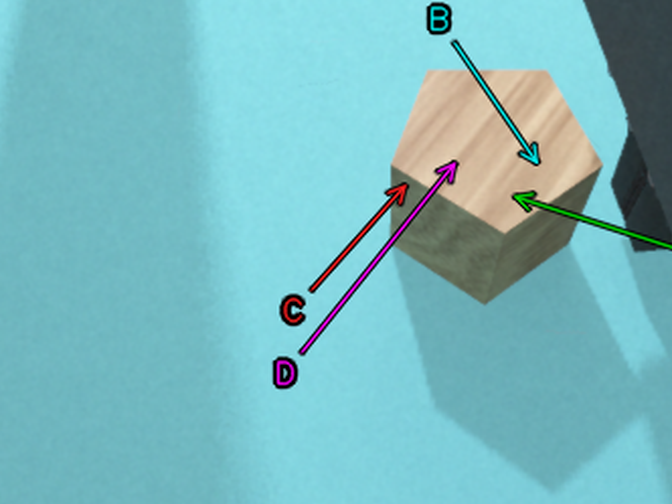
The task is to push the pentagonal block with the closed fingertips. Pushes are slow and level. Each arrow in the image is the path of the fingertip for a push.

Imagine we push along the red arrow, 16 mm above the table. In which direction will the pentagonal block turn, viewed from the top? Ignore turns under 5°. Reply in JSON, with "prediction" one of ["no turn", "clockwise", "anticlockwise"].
{"prediction": "clockwise"}
